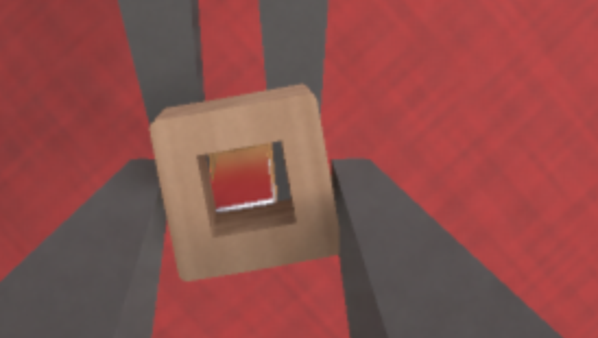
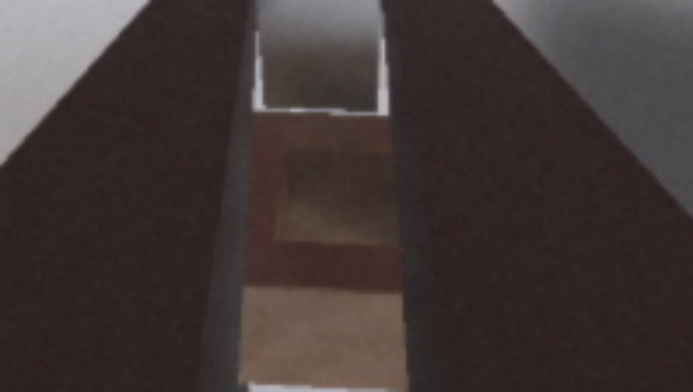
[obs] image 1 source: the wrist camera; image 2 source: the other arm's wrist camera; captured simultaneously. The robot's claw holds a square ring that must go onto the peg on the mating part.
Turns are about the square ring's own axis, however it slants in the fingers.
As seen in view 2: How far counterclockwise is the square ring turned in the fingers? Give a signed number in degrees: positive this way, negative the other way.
-10
